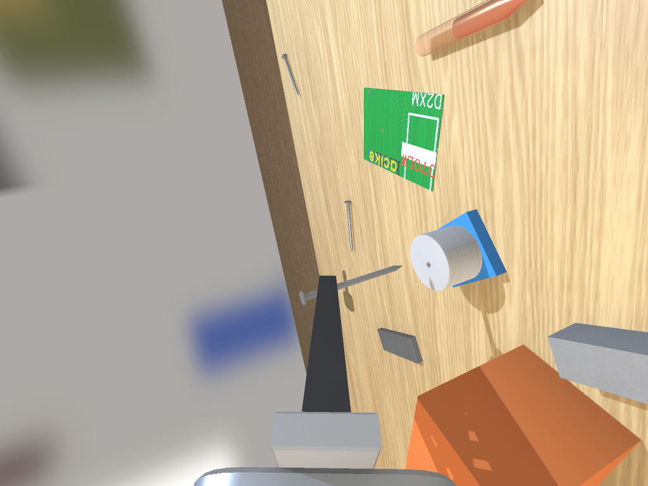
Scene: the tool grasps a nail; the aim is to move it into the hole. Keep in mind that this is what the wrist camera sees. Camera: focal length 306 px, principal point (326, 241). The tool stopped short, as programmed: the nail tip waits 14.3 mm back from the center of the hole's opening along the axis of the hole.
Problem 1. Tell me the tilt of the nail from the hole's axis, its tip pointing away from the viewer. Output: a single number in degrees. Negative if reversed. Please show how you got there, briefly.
If it were straight, the nail would be seen about 60° from end-on
It's seen about 60° from end-on
Its rear end leans 60 - 60 = 0°
Final answer: 0

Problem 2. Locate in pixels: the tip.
(402, 265)

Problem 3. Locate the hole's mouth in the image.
(428, 264)

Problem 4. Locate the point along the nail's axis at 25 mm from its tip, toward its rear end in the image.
(360, 279)

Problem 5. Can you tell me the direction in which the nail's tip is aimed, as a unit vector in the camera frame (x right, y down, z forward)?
[0.92, -0.25, 0.31]

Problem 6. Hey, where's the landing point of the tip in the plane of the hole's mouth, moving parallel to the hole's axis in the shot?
(424, 258)
